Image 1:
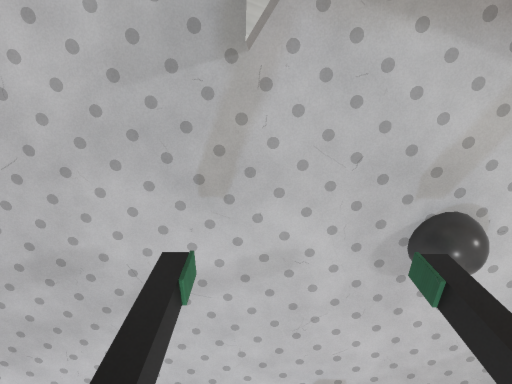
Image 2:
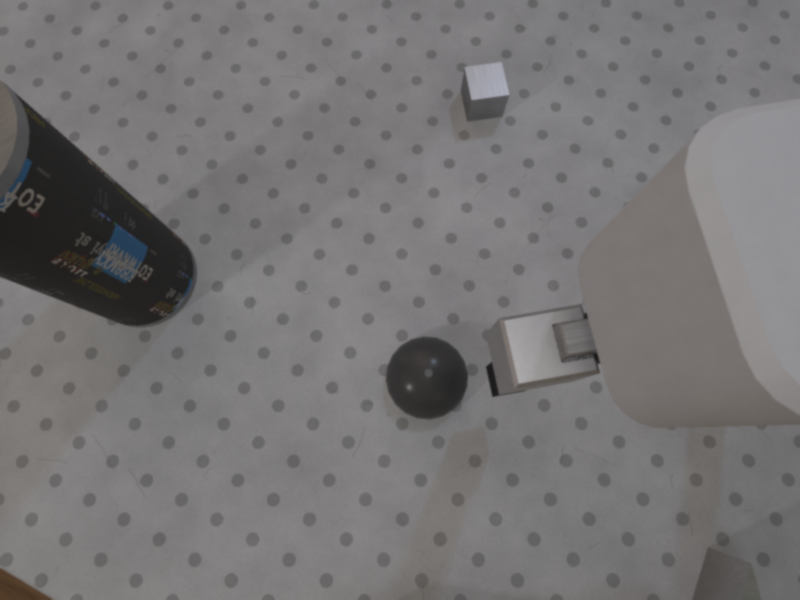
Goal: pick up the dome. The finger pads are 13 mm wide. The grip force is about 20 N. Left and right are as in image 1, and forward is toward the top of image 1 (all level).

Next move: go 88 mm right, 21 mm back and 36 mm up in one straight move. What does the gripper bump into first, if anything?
Nothing
